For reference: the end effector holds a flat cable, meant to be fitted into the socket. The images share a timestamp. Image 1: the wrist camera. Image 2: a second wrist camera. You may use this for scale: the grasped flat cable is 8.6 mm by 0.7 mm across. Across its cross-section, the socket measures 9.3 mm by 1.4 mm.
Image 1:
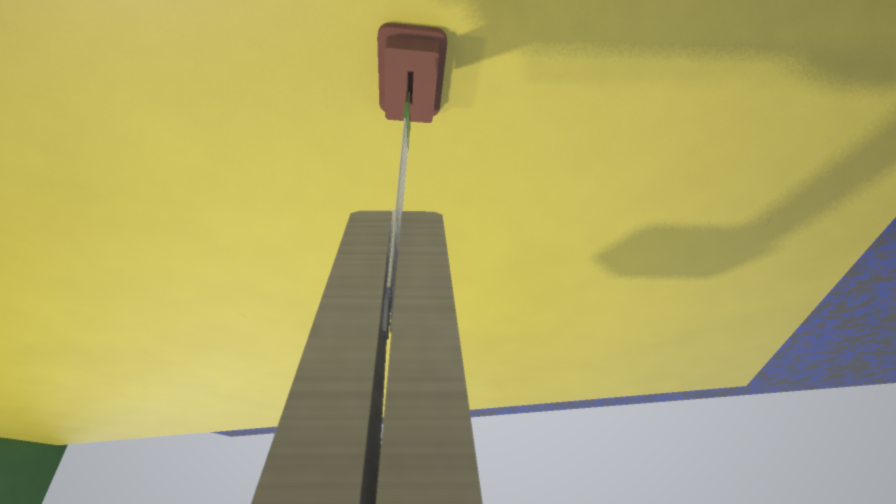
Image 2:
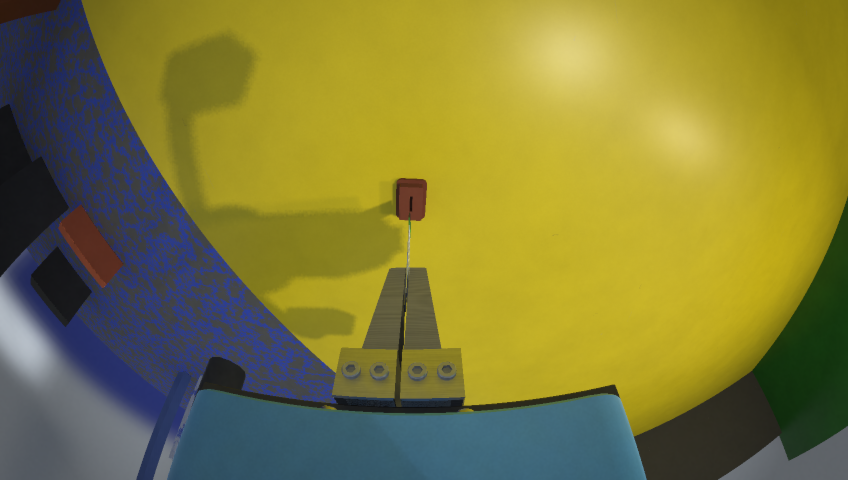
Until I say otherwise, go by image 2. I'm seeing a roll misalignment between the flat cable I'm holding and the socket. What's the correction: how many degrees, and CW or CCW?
4° CW
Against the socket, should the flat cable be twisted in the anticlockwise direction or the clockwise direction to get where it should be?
clockwise
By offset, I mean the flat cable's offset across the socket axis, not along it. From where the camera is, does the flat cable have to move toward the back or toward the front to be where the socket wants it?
front
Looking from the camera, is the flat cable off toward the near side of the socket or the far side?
Far side
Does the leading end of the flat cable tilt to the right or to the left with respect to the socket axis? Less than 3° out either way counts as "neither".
neither
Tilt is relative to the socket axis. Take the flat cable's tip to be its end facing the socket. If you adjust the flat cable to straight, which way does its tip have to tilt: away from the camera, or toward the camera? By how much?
Away from the camera, 6 degrees
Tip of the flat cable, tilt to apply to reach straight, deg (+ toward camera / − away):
-6°
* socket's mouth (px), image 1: (410, 88)
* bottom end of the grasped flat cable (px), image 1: (408, 108)
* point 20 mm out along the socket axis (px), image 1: (406, 144)
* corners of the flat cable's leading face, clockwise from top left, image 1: (406, 91), (409, 91), (410, 124), (407, 124)
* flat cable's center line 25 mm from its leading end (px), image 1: (401, 182)
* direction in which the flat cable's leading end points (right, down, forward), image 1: [-0.01, -0.78, 0.62]
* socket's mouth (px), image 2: (410, 204)
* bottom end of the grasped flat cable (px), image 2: (409, 219)
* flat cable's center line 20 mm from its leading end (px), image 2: (408, 245)
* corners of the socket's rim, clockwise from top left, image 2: (409, 196), (412, 196), (411, 211), (409, 211)
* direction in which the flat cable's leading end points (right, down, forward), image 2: [-0.01, -0.66, 0.75]
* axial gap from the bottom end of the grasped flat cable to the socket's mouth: 11 mm
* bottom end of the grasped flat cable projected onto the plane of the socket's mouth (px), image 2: (410, 208)
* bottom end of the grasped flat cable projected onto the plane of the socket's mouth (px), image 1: (410, 79)
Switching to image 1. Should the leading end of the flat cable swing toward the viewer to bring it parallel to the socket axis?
yes
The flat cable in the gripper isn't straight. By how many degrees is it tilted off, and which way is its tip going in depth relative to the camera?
6°, tip away from the camera
